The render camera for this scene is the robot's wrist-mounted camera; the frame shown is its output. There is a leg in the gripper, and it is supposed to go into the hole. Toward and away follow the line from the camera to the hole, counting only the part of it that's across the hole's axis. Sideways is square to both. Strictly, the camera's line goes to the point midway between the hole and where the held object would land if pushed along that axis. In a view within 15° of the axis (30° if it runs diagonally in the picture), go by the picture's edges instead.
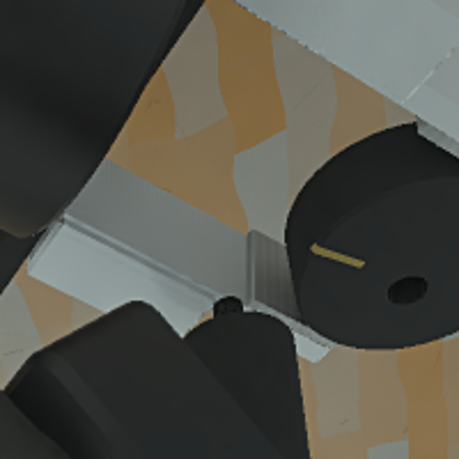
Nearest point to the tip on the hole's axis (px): (407, 292)
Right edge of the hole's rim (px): (428, 286)
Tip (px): (227, 306)
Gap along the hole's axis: 0 mm
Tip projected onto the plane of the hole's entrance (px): (227, 305)
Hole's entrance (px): (407, 291)
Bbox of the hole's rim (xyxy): [387, 277, 428, 305]
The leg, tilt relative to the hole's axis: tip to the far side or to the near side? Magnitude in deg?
0 degrees
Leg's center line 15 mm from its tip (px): (236, 364)
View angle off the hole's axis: 49 degrees
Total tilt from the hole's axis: 0 degrees
